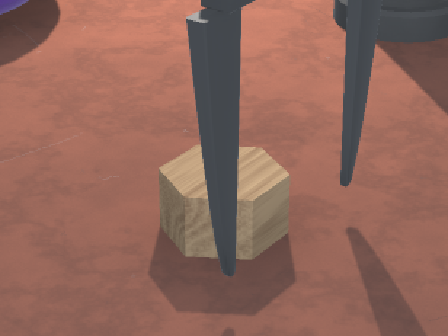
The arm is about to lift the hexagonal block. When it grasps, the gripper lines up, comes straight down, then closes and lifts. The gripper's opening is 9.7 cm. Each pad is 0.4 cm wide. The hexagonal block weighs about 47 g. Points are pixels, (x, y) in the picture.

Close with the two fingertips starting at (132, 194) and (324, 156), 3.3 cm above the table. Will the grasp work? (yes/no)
no
